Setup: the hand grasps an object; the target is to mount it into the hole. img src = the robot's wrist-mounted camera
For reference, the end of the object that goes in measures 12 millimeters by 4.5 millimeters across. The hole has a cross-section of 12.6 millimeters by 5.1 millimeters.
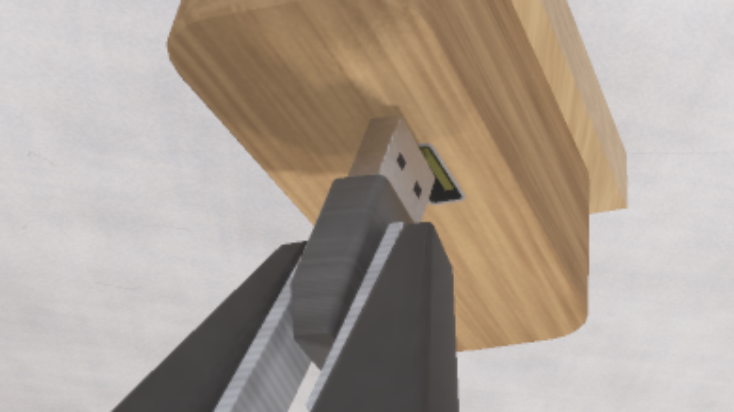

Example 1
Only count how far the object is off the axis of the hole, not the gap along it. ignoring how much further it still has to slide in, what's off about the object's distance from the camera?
it's too close
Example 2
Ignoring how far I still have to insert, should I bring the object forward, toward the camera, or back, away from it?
I should bring it back.
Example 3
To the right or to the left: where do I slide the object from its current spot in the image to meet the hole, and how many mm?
To the right, 4 mm
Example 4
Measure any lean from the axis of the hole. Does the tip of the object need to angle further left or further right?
Further left
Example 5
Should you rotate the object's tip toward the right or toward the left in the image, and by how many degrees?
Toward the left, 8°
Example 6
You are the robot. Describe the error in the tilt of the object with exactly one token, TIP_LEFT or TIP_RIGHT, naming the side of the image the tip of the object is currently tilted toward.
TIP_RIGHT
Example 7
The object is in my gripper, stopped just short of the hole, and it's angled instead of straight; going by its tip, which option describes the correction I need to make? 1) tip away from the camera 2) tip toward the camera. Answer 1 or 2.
2
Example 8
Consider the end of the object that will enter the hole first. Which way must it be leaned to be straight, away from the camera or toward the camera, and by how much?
Toward the camera, 4°
